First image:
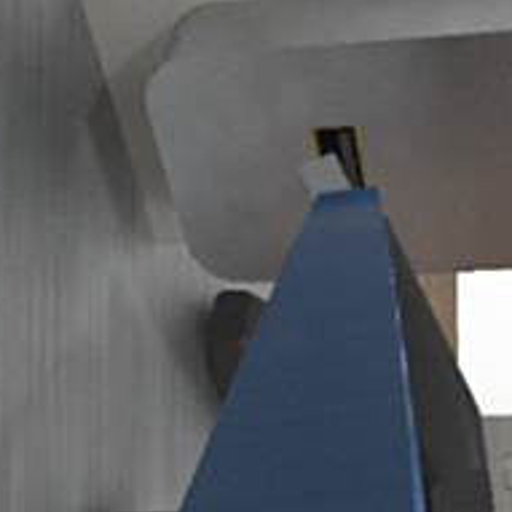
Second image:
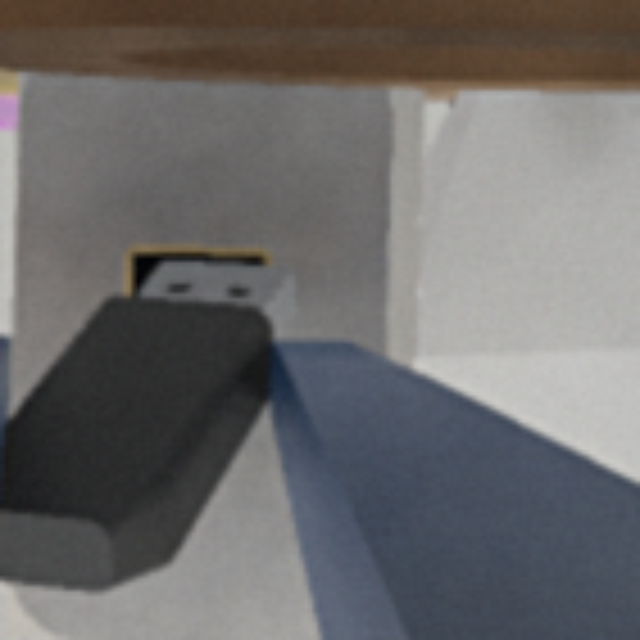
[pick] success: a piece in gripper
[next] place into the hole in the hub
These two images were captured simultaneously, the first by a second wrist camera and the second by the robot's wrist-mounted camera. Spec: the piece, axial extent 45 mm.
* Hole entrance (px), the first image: x=341, y=169
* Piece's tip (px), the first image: x=324, y=194
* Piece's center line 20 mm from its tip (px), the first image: x=379, y=316
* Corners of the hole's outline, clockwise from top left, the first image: x=313, y=128, x=354, y=125, x=369, y=209, x=330, y=212
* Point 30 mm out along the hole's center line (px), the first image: x=307, y=325
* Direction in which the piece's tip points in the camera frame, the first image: [-0.32, -0.72, 0.61]
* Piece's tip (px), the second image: x=229, y=285
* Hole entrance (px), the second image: x=198, y=280
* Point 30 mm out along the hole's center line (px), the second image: x=160, y=295
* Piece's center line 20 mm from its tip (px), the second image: x=157, y=390
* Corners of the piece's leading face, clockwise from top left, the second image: x=163, y=258, x=294, y=266, x=297, y=312, x=167, y=304
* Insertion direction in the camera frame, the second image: [0.15, -0.03, 0.99]
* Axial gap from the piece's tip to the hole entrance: 11 mm
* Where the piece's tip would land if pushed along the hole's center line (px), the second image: x=240, y=280
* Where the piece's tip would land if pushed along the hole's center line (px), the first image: x=336, y=143

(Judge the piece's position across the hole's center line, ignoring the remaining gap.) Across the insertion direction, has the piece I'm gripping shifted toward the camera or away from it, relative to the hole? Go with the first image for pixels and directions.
It has shifted toward the camera.

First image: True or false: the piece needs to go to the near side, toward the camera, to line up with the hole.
False

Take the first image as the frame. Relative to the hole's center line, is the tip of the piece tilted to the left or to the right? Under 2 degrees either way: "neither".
Left

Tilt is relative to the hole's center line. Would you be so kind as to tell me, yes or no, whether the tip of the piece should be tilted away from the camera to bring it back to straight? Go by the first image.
Yes

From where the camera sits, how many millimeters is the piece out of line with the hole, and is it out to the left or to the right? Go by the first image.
1 mm, to the left

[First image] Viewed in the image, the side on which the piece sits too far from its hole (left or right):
Left
